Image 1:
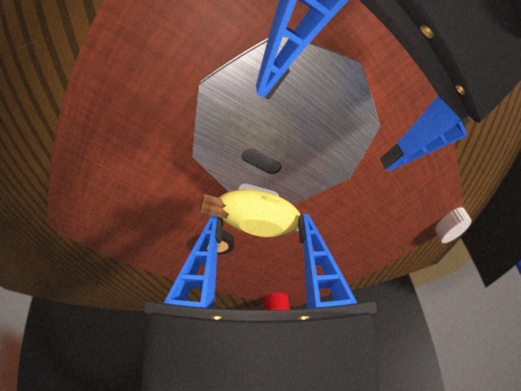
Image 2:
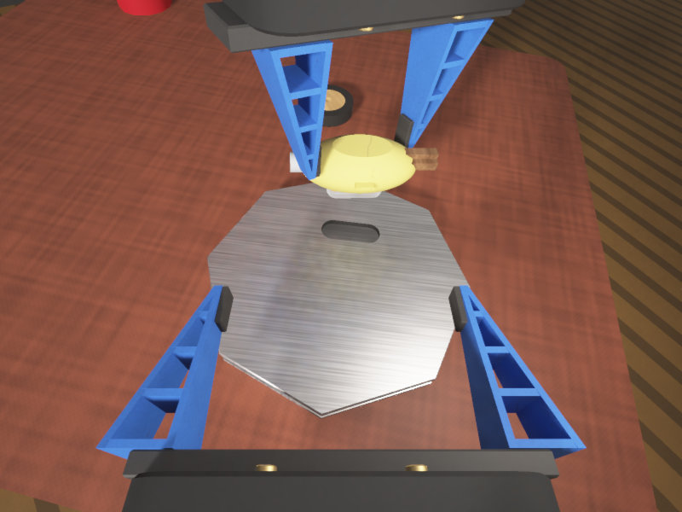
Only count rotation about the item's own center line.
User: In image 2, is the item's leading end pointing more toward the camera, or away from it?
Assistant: away
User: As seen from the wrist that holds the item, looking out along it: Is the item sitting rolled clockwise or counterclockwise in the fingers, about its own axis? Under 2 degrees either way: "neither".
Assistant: clockwise
